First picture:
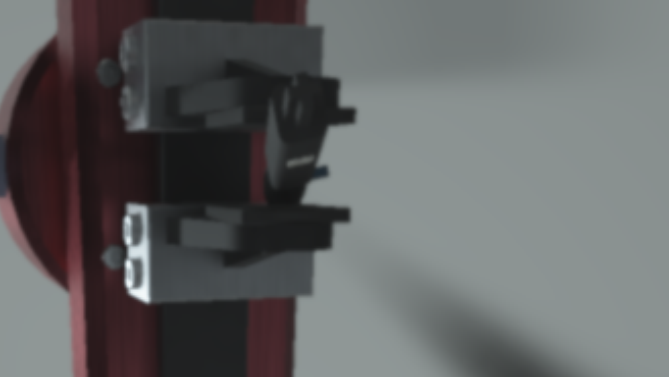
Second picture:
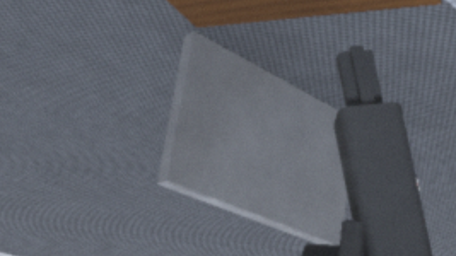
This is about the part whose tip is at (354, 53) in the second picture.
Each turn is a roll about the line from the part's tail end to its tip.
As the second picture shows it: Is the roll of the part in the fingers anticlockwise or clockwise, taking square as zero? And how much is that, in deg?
Clockwise, 12 deg

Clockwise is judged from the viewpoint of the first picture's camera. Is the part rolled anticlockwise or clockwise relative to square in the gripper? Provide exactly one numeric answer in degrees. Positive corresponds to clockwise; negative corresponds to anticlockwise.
-12

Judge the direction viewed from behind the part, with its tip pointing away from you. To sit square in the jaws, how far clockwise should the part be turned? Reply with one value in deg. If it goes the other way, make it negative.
-12
